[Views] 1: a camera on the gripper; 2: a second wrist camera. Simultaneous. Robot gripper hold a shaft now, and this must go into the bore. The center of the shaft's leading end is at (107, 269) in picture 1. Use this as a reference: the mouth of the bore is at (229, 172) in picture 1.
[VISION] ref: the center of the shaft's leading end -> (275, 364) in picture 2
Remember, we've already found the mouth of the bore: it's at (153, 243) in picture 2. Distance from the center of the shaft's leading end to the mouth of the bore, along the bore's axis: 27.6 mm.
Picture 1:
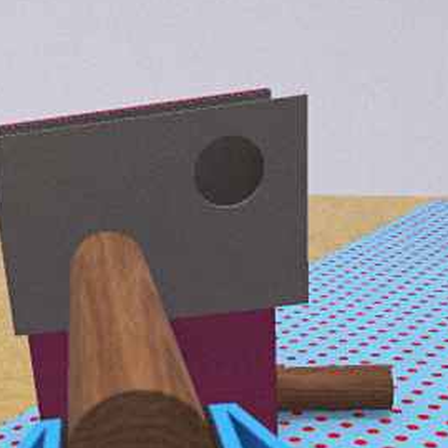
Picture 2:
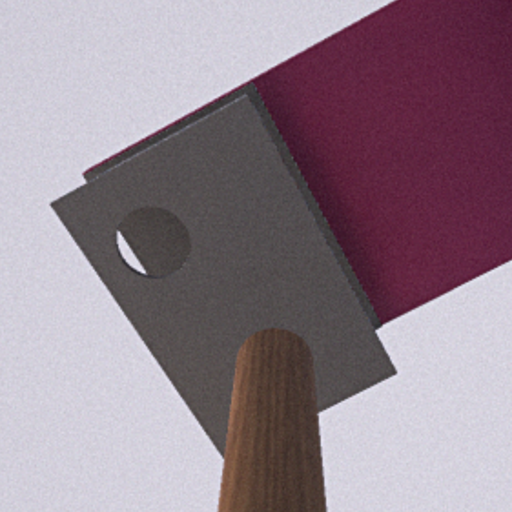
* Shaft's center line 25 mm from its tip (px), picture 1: (112, 294)
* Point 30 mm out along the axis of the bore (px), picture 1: (252, 186)
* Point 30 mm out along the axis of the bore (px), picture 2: (136, 274)
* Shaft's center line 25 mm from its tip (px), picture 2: (274, 404)
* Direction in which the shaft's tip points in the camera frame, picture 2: [-0.10, -0.40, 0.91]
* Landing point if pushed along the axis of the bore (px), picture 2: (275, 327)
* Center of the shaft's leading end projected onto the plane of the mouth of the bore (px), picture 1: (103, 247)

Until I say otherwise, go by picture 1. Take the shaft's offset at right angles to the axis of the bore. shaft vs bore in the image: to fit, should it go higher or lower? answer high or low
high

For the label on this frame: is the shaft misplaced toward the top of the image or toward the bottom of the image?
Bottom

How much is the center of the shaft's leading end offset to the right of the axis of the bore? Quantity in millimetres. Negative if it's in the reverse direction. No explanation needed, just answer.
-36.3

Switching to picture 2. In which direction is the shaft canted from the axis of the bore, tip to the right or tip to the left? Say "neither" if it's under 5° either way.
neither
